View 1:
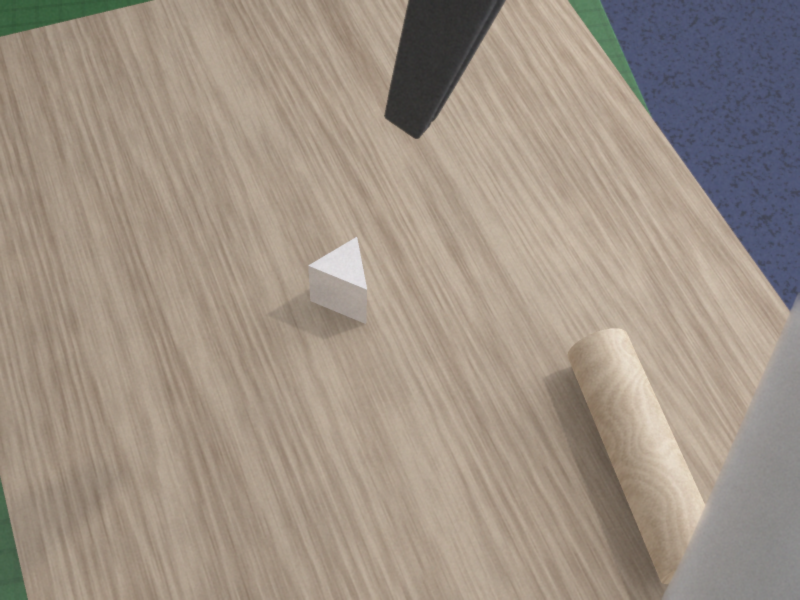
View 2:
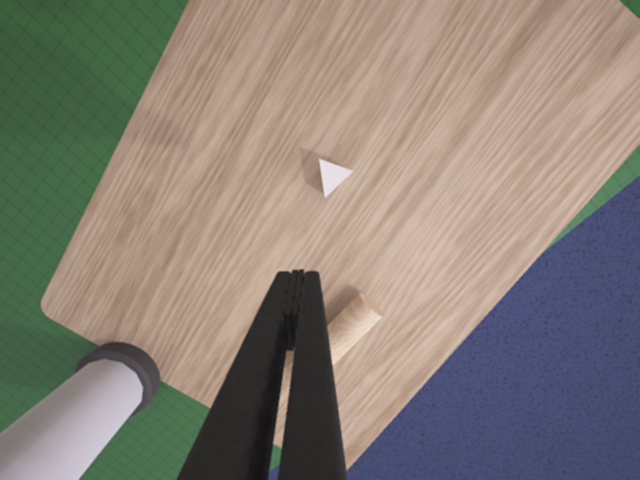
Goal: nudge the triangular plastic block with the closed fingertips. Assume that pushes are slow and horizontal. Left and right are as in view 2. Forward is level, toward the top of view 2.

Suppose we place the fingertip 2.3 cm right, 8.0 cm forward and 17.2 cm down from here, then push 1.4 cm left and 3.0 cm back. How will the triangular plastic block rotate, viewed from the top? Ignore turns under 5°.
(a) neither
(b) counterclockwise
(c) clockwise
b
